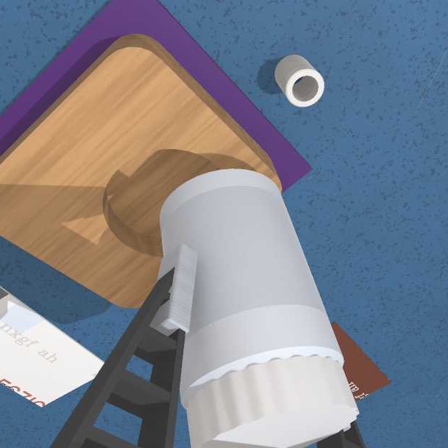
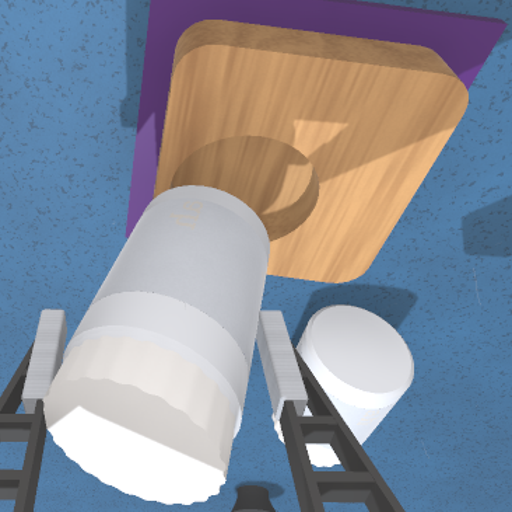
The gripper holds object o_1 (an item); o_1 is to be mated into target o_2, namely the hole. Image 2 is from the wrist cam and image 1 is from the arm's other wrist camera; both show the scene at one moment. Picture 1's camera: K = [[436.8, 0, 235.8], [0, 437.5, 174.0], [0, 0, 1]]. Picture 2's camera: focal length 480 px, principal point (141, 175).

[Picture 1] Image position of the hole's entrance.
(170, 207)

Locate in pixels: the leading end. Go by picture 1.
(220, 209)

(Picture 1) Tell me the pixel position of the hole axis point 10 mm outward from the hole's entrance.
(170, 221)

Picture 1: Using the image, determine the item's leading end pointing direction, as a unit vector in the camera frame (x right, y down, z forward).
[-0.21, -0.70, 0.68]

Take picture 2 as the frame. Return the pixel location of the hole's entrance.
(242, 196)

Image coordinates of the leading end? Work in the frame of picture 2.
(203, 238)

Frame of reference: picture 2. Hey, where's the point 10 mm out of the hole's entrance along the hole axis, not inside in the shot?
(244, 215)

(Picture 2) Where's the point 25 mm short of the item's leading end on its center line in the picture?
(187, 283)

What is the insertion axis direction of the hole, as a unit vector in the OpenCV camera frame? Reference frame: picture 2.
[0.09, -0.63, 0.77]

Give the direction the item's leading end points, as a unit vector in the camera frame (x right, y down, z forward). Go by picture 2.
[0.32, -0.49, 0.81]

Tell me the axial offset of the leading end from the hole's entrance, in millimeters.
8

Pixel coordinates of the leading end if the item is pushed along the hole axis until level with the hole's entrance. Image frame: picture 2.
(203, 224)

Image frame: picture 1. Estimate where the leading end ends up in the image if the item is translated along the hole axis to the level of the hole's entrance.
(218, 198)

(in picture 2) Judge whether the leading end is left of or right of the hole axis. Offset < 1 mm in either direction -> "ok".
left

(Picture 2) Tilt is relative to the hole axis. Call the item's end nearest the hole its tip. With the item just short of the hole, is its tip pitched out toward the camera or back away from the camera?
Back away from the camera

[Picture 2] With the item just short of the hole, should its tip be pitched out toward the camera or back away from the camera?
Out toward the camera

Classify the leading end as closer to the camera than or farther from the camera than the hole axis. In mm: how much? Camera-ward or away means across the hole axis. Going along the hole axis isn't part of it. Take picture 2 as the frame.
14 mm farther

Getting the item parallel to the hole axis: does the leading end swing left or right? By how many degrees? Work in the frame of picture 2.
12° left

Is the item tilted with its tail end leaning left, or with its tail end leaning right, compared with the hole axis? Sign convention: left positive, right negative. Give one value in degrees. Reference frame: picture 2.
12

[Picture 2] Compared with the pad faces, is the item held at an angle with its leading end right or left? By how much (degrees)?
18° right
